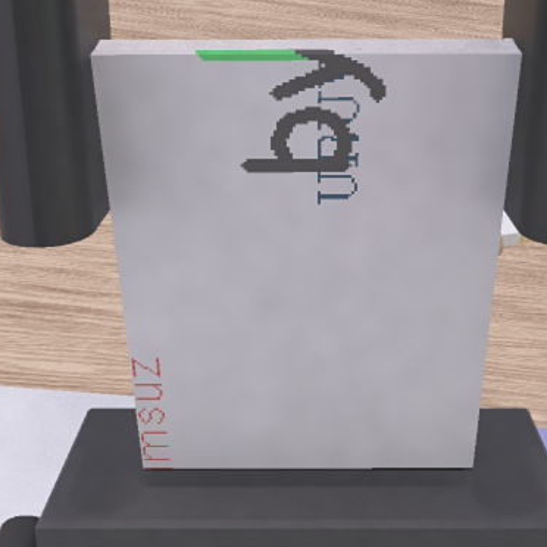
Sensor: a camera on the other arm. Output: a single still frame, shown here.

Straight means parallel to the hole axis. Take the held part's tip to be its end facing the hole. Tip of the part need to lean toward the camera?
Yes

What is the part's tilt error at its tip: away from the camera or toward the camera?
The tip is off by 12.1° away from the camera.

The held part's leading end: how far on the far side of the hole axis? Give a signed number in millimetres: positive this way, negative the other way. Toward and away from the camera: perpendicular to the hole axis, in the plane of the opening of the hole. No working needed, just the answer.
-3.4

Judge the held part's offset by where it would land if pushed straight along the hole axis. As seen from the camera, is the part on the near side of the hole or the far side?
near

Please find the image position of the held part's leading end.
(308, 459)

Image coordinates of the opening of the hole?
(308, 458)

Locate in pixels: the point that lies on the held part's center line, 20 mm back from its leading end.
(306, 227)

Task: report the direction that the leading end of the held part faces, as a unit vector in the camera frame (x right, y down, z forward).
[0.00, 0.86, 0.50]

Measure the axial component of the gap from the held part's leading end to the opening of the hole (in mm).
2.1

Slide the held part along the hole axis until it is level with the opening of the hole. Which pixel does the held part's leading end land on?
(308, 484)
